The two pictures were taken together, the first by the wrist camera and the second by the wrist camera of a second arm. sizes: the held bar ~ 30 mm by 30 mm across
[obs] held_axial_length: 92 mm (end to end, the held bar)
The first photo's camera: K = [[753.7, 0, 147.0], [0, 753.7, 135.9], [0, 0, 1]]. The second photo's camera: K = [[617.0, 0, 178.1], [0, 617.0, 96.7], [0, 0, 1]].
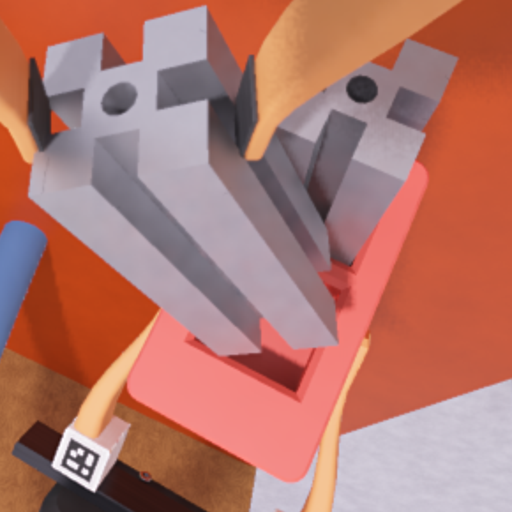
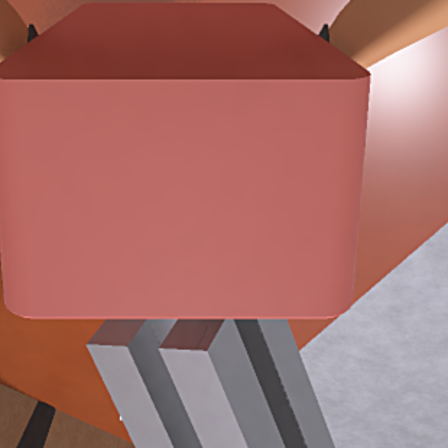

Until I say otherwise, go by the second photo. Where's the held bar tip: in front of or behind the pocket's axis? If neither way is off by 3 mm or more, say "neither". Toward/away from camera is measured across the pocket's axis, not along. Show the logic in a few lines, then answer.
Leading end at (176, 297), pocket at (174, 212)
Gap along the axis ≈ 21.1 mm
Pushed straight in, it lands at (176, 207)
Its miss has a component of 4.4 px away from the viewer
Scale that way ≈ 2.08 px/mm
Offset = 4.4 / 2.08 = 2.1 mm
Answer: neither
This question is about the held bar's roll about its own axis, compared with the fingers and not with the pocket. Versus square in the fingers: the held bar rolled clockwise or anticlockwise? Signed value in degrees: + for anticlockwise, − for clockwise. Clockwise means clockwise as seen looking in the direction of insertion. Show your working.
Across its leading end, its midline runs from (123, 297) to (237, 297)
Square in the fingers, that would run from (124, 295) to (235, 300)
So it's rolled about 3° clockwise
Answer: -3
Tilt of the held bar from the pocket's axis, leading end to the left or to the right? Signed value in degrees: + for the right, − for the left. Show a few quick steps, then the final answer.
Leading end at (176, 297)
30 mm back along its center line: (222, 406)
If it were straight, that would be at (176, 414)
The difference has a component of 46.1 px to the right
At about 4.38 px/mm, that's 46.1 / 4.38 = 10.5 mm
Its back end leans asin(10.5 / 30) = 20° that way, so its leading end points to the left
Answer: -20
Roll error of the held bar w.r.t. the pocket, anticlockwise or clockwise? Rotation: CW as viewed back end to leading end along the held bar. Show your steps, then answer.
Across its leading end, its midline runs from (123, 297) to (237, 297)
Matched to the pocket, that would run from (112, 319) to (242, 276)
So it's rolled about 29° anticlockwise
Answer: anticlockwise
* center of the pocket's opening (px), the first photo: (268, 313)
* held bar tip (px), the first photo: (273, 292)
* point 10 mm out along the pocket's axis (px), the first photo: (269, 307)
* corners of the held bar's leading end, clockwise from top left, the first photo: (217, 245), (327, 229), (339, 345), (219, 356)
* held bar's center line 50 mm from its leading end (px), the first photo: (207, 208)
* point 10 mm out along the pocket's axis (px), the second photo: (174, 256)
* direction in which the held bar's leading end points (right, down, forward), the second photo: [-0.35, -0.90, -0.24]
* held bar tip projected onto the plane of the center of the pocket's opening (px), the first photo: (269, 306)
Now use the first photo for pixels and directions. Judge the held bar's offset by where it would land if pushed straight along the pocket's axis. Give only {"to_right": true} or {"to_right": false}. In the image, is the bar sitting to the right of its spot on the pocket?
{"to_right": true}
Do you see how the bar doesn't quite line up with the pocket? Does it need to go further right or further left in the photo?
It needs to go further left.
